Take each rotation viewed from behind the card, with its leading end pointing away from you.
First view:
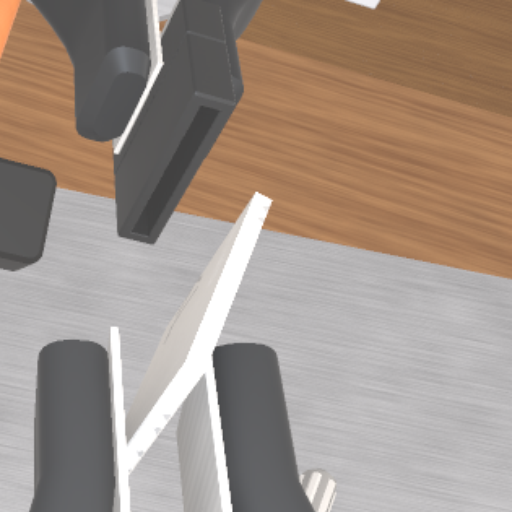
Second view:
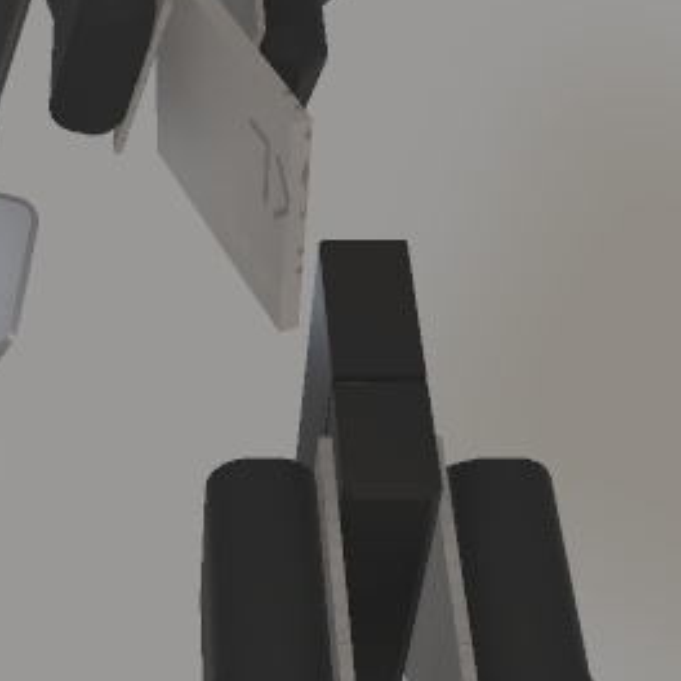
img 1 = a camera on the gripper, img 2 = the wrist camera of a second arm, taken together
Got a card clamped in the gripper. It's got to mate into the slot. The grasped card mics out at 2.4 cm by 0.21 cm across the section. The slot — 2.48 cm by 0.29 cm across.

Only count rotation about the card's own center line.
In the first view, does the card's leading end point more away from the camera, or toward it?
away
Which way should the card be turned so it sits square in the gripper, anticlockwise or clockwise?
anticlockwise
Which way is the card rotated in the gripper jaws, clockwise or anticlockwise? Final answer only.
clockwise
